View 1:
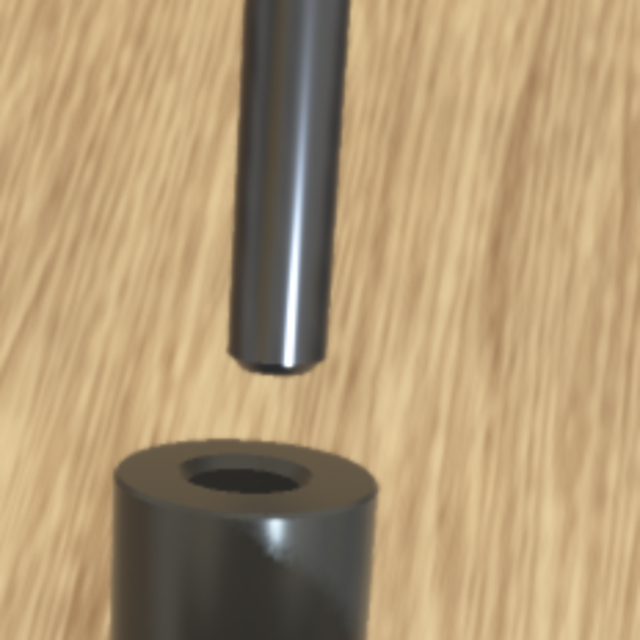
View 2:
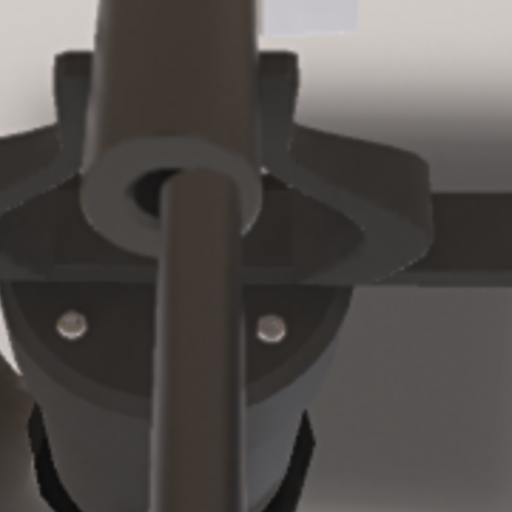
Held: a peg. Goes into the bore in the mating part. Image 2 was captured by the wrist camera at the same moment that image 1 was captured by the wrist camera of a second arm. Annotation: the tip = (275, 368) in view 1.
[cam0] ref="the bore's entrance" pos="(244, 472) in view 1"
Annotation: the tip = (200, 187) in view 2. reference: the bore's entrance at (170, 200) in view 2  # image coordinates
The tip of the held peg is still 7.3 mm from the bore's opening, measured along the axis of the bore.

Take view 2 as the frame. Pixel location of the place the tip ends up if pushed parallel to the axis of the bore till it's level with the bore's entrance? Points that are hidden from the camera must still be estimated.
(201, 144)
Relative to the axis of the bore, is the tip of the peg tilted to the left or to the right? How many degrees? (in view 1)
0°
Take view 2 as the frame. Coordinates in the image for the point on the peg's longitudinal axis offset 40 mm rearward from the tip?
(197, 479)
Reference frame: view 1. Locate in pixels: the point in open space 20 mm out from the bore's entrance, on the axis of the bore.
(255, 244)
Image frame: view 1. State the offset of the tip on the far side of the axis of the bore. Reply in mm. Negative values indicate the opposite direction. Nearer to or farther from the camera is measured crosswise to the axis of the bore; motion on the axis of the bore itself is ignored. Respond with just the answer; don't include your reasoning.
10.3
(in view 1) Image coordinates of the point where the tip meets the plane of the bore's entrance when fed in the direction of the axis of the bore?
(271, 443)
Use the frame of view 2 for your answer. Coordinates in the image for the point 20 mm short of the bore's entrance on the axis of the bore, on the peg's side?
(165, 323)
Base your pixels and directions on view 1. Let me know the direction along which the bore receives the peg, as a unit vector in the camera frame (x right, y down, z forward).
[-0.01, 0.97, 0.25]
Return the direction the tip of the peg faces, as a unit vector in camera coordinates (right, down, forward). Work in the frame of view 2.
[0.09, -0.80, 0.60]
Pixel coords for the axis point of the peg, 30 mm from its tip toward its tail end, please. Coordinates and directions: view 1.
(295, 35)
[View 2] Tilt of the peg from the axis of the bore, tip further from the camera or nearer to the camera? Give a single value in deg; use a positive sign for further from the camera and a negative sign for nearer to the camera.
-1
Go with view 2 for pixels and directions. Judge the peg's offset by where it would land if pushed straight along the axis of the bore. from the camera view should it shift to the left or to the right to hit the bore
to the left
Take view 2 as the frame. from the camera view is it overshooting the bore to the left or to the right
to the right
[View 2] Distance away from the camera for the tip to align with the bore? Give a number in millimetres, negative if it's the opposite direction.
9.9
